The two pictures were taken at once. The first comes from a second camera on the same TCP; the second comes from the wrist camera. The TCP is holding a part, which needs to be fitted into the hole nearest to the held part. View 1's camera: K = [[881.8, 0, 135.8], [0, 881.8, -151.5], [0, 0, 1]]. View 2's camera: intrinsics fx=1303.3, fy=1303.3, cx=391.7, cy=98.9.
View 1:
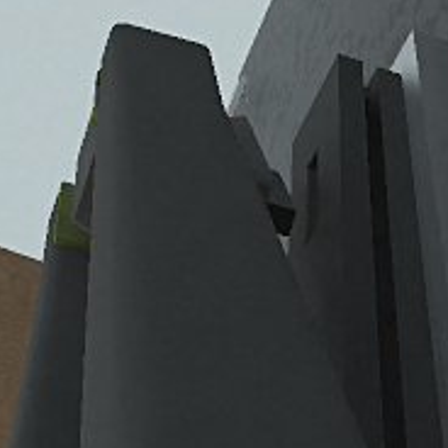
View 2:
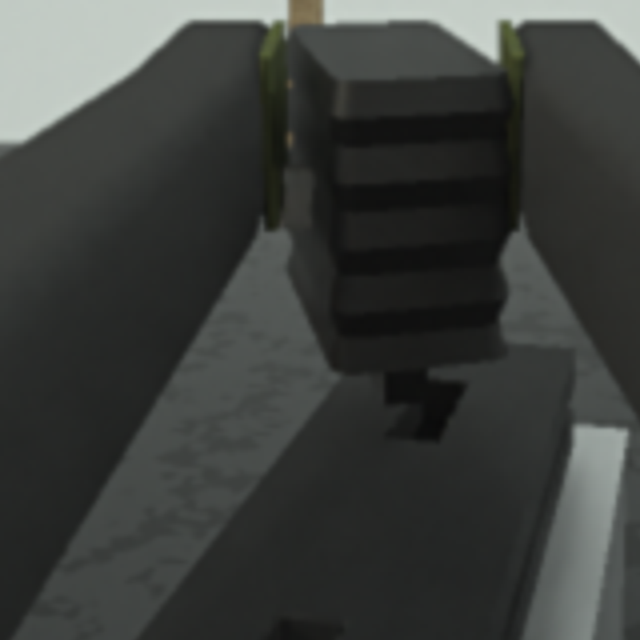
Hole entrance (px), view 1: (311, 194)
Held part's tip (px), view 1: (284, 202)
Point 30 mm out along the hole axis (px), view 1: (137, 135)
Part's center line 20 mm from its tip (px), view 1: (170, 169)
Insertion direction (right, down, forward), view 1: [0.95, 0.31, -0.04]
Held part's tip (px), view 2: (387, 372)
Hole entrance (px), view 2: (429, 408)
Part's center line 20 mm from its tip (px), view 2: (389, 187)
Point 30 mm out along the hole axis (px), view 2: (431, 119)
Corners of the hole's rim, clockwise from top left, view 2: (422, 378), (466, 382), (436, 441), (387, 436)
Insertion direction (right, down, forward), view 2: [0.00, 0.99, 0.16]
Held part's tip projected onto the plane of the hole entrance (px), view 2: (387, 401)
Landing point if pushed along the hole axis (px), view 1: (302, 208)
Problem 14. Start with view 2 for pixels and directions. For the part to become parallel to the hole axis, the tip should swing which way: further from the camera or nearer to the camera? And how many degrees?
5° nearer
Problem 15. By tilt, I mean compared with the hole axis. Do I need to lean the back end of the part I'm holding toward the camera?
No.
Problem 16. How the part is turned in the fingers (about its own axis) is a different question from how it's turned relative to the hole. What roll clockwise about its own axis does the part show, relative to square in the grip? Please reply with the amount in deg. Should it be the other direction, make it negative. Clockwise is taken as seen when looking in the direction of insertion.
-14
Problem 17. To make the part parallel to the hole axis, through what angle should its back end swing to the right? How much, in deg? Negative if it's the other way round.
0
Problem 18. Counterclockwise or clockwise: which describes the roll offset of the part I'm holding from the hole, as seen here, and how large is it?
Counterclockwise, 28°.
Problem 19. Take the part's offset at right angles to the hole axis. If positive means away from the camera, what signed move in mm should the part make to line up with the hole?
-1.7 mm
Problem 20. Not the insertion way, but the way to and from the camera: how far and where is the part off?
1.7 mm too far from the camera
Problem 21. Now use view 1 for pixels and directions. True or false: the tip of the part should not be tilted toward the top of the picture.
True
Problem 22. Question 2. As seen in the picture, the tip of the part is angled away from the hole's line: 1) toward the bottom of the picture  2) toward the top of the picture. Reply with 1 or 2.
2
